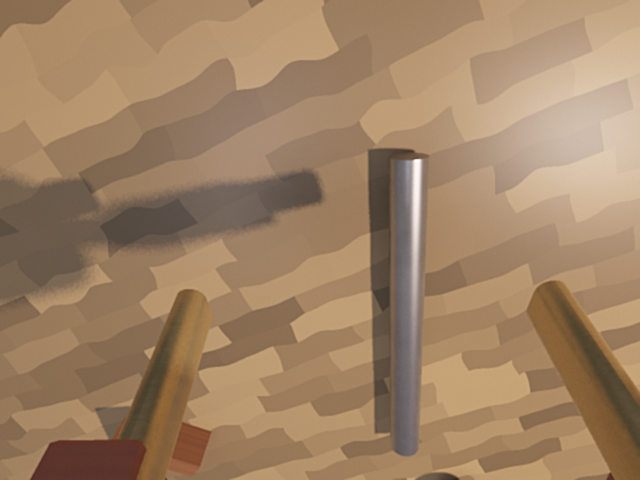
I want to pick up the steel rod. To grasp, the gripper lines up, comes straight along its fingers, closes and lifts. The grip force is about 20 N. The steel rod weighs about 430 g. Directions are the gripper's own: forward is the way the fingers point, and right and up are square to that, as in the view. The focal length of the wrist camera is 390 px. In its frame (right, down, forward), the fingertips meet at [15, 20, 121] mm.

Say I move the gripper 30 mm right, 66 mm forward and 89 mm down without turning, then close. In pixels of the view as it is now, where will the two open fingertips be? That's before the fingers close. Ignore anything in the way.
[319, 325] and [490, 321]

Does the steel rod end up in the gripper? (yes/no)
yes
